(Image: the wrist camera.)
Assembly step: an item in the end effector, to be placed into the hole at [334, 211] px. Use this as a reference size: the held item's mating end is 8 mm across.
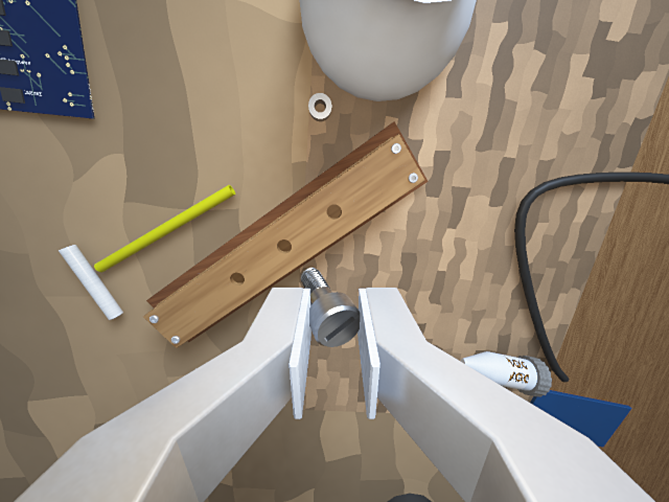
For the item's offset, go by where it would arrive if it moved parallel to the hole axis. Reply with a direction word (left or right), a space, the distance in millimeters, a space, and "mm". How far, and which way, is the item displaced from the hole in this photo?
left 11.6 mm

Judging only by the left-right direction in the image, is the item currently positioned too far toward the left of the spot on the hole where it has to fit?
Yes

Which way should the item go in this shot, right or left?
It should go right.

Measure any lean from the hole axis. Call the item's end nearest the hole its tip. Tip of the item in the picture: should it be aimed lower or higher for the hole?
lower

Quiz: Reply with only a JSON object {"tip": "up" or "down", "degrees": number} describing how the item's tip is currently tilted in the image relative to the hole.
{"tip": "up", "degrees": 9}

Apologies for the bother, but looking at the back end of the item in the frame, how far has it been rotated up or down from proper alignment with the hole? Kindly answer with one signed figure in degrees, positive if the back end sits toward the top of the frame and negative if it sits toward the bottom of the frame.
-9°

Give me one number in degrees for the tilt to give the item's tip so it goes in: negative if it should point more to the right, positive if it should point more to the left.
-19°

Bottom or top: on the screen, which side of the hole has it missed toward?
bottom
